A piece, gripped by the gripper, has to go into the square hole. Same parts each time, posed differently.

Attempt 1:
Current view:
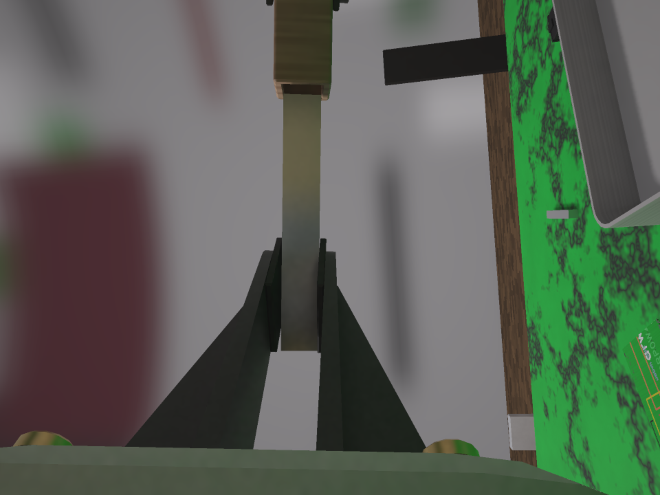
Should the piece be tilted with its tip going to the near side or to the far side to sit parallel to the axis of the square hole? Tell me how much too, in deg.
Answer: Far side, 0.1°

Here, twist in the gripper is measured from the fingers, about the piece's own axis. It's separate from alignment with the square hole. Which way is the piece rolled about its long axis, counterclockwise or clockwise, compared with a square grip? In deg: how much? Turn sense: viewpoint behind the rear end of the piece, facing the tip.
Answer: Clockwise, 3.6°

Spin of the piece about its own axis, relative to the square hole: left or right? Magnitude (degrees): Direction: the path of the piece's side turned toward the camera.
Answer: 0.0°

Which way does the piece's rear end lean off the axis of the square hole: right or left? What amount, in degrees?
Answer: Right, 0.1°

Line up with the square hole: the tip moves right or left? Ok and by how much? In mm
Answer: 0 mm

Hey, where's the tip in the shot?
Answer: (302,100)

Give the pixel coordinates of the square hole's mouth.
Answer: (302,91)

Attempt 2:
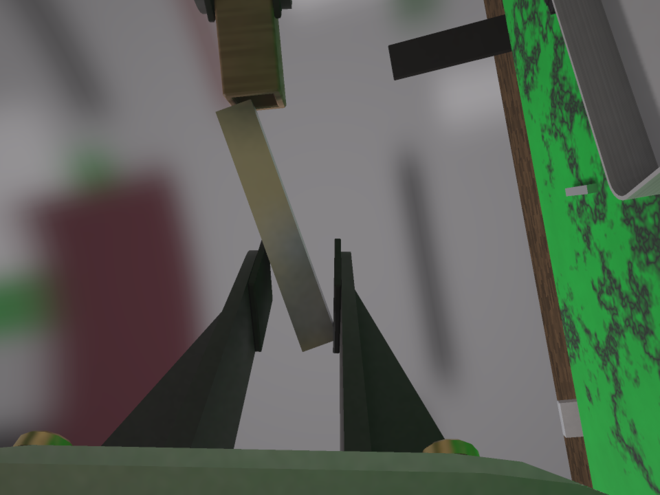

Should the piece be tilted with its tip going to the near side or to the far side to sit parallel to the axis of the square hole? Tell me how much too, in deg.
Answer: Near side, 3.4°

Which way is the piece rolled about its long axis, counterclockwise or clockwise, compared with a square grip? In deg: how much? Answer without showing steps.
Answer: Clockwise, 0.7°

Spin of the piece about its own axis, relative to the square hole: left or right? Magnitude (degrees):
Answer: Right, 0.9°

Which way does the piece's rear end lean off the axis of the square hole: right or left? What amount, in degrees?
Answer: Right, 14.3°

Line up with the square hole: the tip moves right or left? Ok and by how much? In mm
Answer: Right, 4 mm

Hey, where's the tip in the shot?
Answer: (237,111)

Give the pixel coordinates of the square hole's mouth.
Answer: (256,102)

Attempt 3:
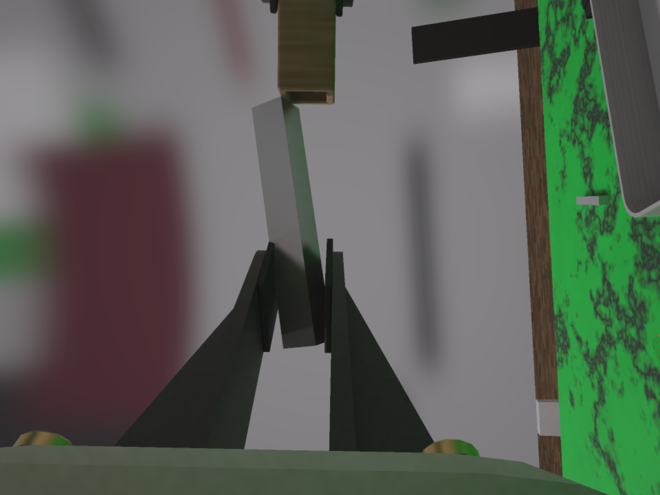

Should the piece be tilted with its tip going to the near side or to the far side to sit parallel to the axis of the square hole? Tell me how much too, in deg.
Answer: Near side, 11.4°

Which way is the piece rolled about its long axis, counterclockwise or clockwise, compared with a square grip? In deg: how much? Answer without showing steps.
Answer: Counterclockwise, 25.8°

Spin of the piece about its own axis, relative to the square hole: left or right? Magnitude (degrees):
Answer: Left, 24.9°

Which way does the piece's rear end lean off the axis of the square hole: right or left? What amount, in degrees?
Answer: Right, 8.1°

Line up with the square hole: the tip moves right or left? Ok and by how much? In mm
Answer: Right, 7 mm

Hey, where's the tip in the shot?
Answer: (275,108)

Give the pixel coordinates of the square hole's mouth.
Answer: (307,97)

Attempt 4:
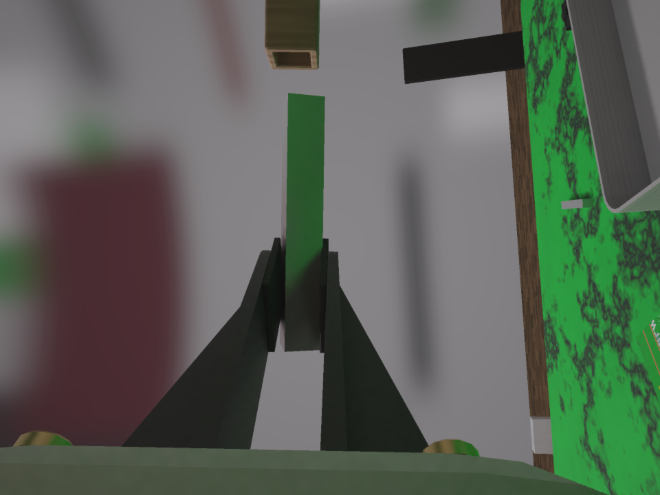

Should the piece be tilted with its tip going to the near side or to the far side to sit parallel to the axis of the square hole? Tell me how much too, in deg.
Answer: 0.0°

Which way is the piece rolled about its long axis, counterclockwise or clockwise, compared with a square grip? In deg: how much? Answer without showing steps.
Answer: Clockwise, 14.6°

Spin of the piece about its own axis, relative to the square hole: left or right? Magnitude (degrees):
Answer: Right, 13.8°

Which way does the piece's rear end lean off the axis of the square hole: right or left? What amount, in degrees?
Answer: 0.0°

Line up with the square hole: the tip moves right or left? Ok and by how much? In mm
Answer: Left, 2 mm

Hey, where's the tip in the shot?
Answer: (303,100)

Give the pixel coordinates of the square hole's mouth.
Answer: (293,60)

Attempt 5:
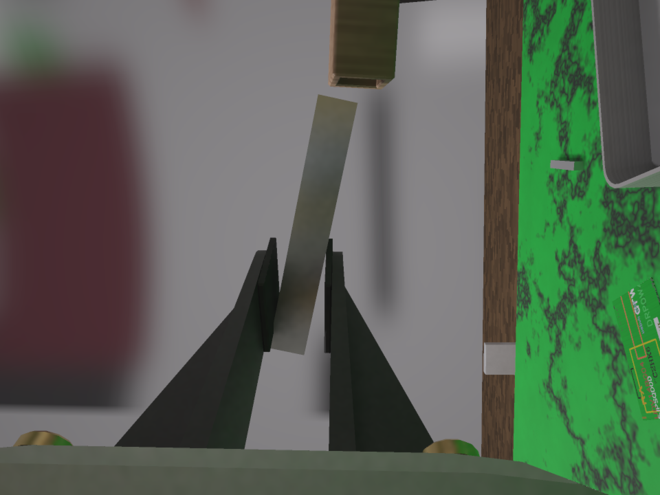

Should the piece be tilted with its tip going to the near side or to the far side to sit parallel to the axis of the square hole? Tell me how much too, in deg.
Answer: Far side, 0.2°

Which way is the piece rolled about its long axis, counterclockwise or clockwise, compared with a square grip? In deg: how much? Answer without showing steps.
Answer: Counterclockwise, 0.2°

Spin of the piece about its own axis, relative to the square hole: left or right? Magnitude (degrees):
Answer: Left, 5.5°

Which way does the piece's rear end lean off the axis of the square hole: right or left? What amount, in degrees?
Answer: Left, 9.6°

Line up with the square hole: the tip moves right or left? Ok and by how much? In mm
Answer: Right, 4 mm

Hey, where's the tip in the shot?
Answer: (337,101)

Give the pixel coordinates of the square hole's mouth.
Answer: (359,83)

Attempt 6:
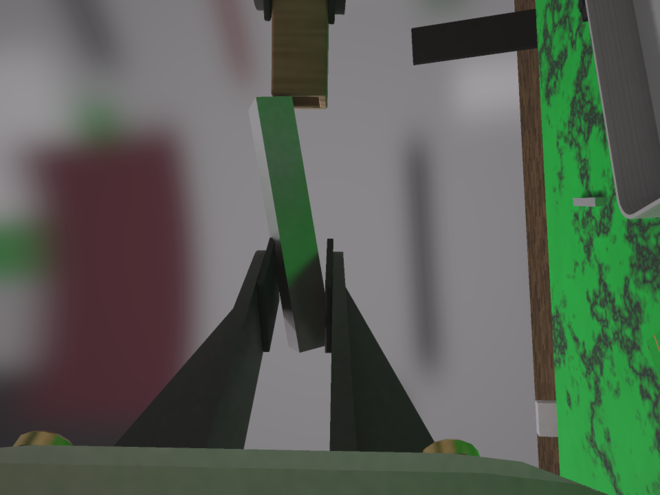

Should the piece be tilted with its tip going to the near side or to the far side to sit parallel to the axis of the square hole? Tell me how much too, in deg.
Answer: Near side, 4.2°

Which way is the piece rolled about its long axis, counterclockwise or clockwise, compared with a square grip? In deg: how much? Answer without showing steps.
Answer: Clockwise, 23.0°

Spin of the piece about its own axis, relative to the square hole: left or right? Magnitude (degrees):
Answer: Right, 23.3°

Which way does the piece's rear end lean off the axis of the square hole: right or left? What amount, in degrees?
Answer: Right, 10.1°

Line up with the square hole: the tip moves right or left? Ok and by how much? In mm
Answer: Right, 7 mm

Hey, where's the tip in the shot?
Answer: (269,103)

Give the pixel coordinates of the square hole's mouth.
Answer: (300,102)

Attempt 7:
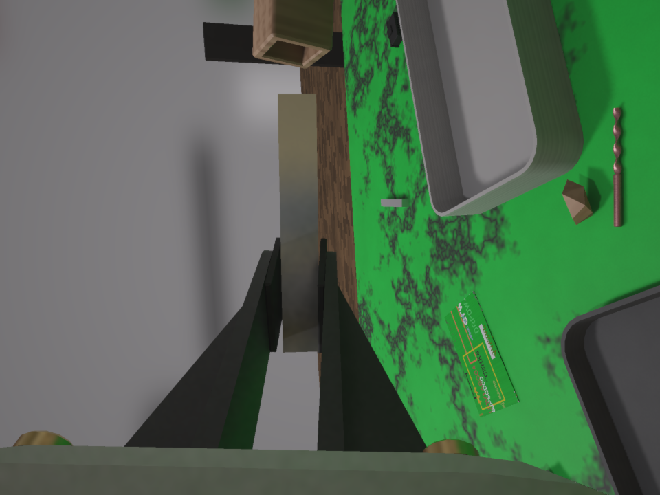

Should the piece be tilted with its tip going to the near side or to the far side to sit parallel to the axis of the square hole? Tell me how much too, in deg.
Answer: Far side, 1.2°

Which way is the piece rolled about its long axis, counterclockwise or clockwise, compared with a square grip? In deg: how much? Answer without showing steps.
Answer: Clockwise, 3.9°

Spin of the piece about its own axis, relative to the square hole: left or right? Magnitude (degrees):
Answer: Left, 24.0°

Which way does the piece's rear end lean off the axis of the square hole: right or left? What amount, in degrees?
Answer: Right, 2.6°

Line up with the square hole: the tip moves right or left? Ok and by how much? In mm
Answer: Left, 1 mm

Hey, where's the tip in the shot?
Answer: (297,98)

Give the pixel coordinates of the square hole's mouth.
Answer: (291,54)
